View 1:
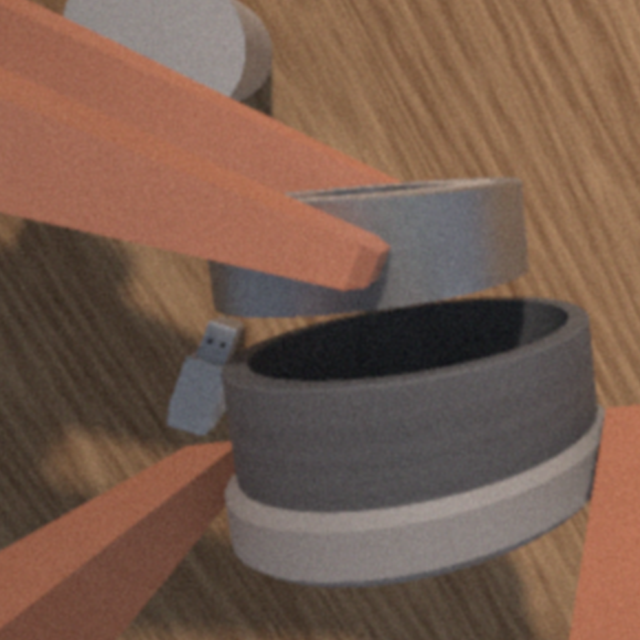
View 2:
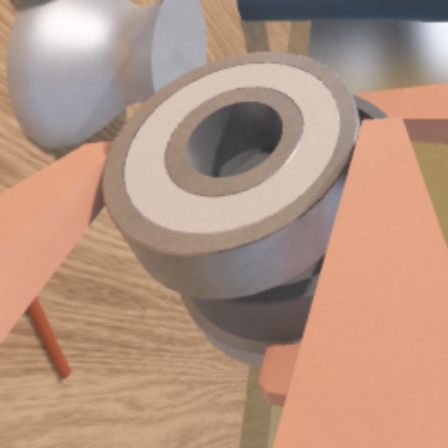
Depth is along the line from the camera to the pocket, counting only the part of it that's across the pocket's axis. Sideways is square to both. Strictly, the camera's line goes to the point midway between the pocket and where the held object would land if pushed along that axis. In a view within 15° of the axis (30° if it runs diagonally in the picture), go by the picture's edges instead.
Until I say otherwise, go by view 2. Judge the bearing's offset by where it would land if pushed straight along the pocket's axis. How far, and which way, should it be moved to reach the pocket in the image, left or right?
6.1 mm right

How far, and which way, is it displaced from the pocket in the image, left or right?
6.1 mm left

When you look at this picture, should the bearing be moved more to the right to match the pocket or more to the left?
right

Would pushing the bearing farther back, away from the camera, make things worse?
No
